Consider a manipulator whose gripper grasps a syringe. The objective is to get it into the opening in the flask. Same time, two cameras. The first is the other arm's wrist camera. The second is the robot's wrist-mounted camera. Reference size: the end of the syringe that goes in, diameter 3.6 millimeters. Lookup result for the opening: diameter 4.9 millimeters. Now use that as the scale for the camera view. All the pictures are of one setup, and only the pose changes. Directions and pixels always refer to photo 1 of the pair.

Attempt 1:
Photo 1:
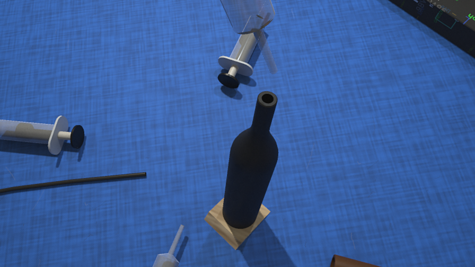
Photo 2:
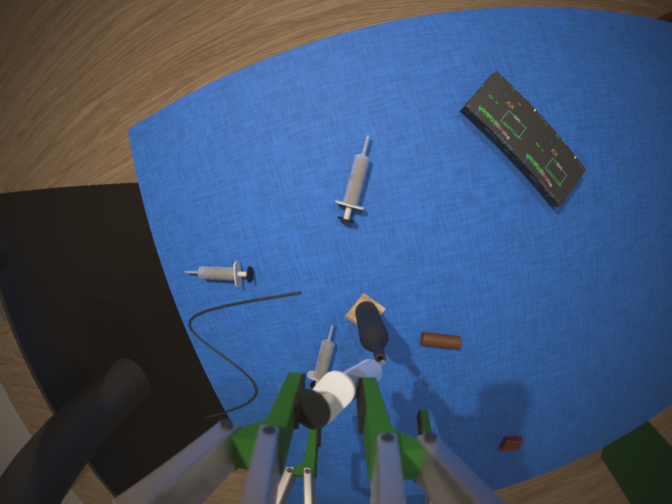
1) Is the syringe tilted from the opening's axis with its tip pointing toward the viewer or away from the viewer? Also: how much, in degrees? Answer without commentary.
6 degrees toward

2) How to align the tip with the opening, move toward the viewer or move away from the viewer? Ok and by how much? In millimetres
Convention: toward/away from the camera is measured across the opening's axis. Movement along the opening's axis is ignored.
3 mm toward
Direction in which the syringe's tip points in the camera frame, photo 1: [0.37, 0.64, 0.68]

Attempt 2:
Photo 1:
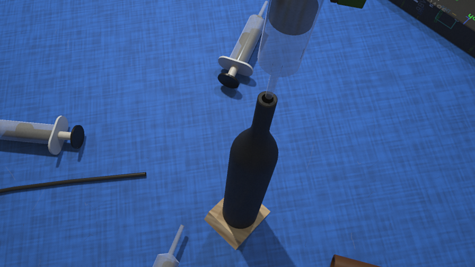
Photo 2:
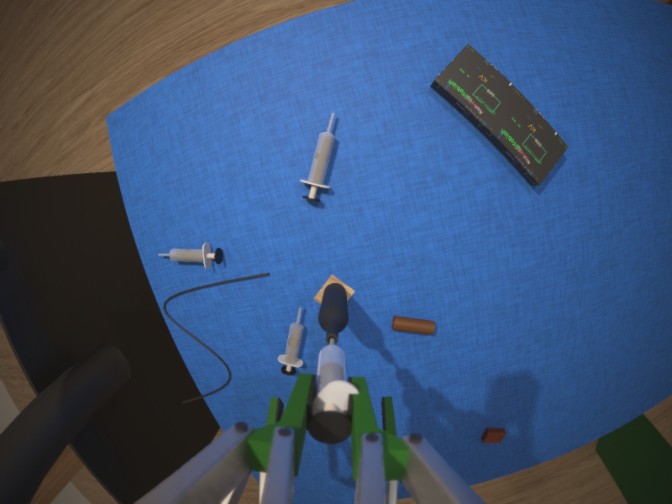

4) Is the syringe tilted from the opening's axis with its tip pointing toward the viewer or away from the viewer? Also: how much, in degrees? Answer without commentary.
3 degrees away

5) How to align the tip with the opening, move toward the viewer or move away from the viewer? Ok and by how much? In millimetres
0 mm
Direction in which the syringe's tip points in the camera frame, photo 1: [-0.08, 0.46, 0.88]
